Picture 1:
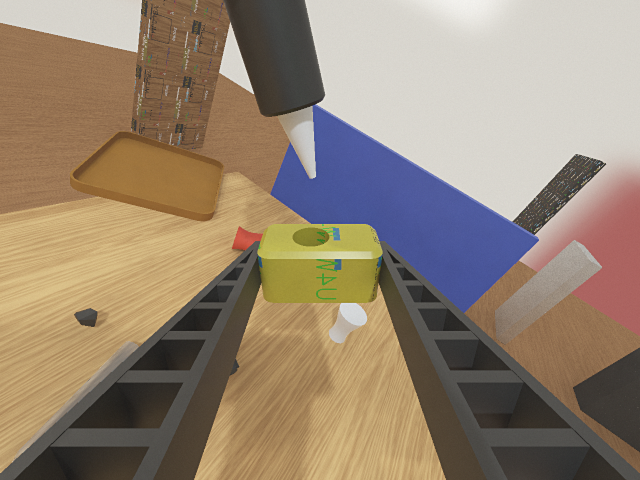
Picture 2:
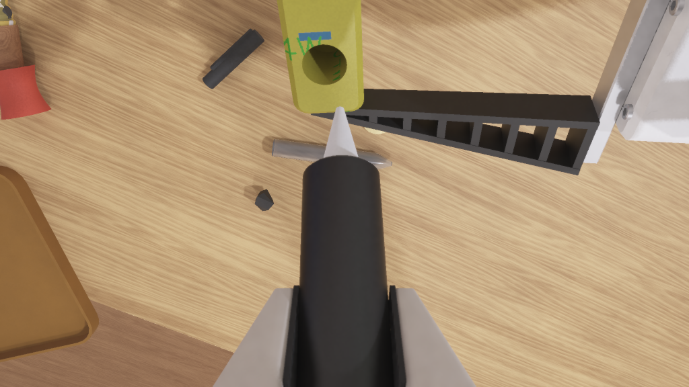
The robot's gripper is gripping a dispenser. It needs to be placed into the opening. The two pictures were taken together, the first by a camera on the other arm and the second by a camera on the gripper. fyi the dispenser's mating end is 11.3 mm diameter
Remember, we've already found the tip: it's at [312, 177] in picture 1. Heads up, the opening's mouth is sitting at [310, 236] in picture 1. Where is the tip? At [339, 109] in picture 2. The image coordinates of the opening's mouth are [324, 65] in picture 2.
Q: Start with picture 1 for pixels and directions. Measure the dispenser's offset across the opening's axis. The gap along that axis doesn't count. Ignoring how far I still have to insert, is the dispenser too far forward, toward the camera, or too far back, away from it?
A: It's too far forward.

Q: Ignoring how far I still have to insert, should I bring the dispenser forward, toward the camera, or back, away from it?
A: I should bring it back.

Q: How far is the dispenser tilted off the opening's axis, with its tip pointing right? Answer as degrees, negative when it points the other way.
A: 14

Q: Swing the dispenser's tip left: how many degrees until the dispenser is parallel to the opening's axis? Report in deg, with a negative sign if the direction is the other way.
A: 14
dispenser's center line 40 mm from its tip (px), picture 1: [274, 36]
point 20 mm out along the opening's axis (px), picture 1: [310, 189]
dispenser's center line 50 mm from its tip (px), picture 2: [343, 277]
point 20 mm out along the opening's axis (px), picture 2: [322, 100]
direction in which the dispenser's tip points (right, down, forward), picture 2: [-0.02, -0.86, 0.51]
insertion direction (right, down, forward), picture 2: [0.00, -0.71, 0.70]
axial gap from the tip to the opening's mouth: 26.4 mm
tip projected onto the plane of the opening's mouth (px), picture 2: [340, 61]
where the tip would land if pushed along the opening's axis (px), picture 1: [313, 243]
